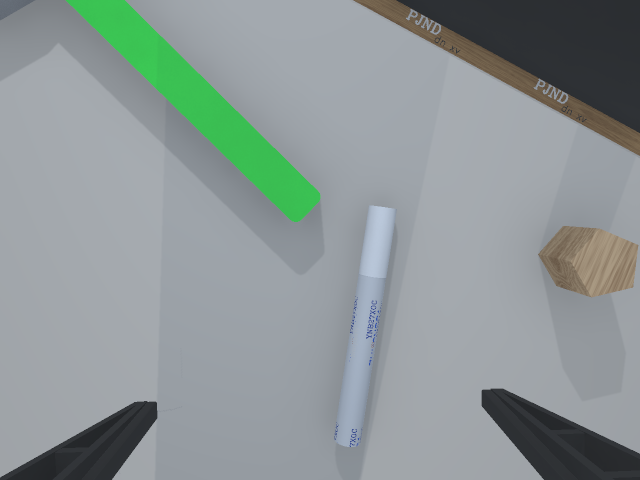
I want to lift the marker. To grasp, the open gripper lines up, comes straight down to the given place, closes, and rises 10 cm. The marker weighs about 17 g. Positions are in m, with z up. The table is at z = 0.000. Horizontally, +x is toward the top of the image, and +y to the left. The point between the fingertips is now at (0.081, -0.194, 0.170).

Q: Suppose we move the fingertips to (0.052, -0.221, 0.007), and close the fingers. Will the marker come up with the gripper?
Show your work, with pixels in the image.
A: Open fingertips: (294, 343) and (432, 338)
Their height above the table: 0.007 m
Way in: clear.
The fingers overlap it by 0.010 m from their tips.
Width at the pads: 0.016 m
Once gripped, the pads press on it about 10° from head-on.
Weight: about 17 g
Center of mass: (364, 325), 0.010 m horizontally from the middle of where it's gripped
The pads can hold that.
Answer: Yes.

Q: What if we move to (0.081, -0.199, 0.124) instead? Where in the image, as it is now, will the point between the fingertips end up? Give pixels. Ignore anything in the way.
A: (334, 350)

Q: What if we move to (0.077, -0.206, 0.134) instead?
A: (356, 370)
